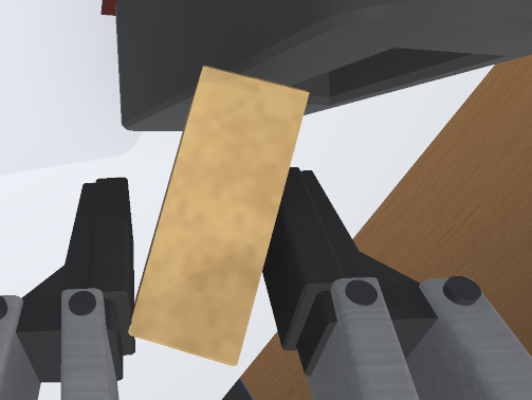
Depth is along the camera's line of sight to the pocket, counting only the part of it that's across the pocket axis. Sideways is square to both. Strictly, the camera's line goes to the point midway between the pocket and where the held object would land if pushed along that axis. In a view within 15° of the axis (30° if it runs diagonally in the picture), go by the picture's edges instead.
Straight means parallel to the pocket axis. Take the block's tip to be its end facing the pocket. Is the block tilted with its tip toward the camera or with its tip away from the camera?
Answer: It's tilted 13.8° with its tip away from the camera.

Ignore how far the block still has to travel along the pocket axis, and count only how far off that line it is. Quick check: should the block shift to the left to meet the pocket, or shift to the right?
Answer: It should shift to the right.

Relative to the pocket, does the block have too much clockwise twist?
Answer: No.

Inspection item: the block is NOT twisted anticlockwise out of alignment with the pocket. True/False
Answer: False

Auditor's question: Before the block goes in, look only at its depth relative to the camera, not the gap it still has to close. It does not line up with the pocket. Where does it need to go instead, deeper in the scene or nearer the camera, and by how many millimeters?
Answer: Deeper in the scene, 18 mm

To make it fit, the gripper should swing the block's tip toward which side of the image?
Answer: Left
